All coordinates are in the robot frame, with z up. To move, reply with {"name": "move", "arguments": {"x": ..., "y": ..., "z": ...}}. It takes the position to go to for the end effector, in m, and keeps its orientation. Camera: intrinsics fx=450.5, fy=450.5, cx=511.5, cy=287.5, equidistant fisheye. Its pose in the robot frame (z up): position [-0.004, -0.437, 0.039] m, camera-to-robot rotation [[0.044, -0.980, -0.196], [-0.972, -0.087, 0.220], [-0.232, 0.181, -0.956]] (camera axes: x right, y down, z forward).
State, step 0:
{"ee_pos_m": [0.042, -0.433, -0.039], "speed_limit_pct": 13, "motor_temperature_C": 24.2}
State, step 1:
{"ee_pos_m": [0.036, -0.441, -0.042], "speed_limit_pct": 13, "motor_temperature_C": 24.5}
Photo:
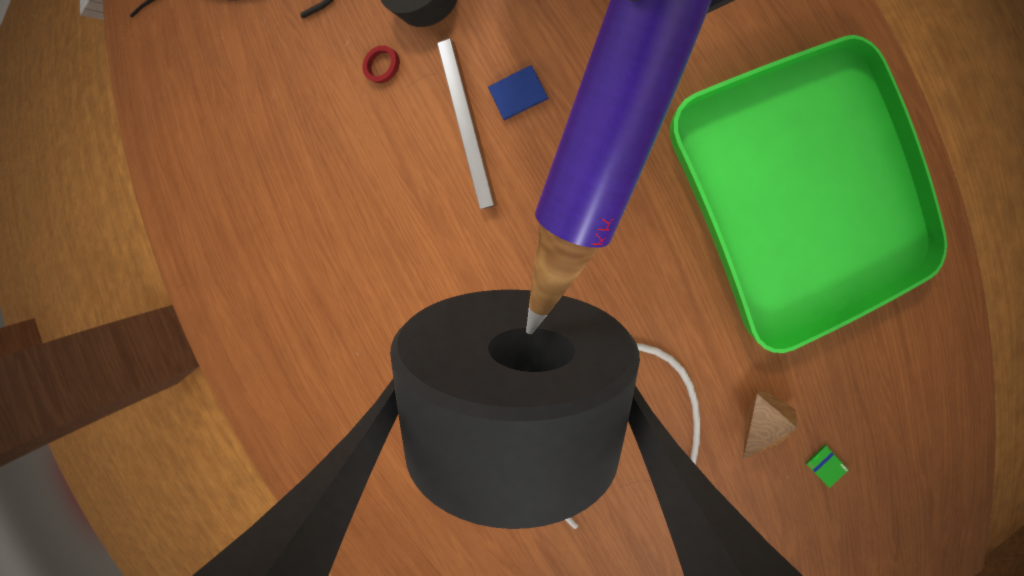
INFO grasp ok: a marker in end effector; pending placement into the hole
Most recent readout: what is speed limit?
13%
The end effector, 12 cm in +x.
{"name": "move", "arguments": {"x": 0.156, "y": -0.441, "z": -0.042}}
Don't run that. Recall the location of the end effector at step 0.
[0.042, -0.433, -0.039]
